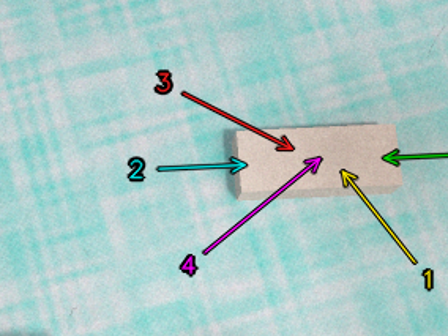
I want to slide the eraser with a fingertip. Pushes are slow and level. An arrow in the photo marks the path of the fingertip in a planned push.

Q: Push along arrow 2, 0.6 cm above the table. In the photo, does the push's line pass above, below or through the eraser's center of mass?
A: Through it

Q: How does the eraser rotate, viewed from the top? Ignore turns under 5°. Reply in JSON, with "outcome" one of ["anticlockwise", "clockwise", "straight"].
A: {"outcome": "straight"}
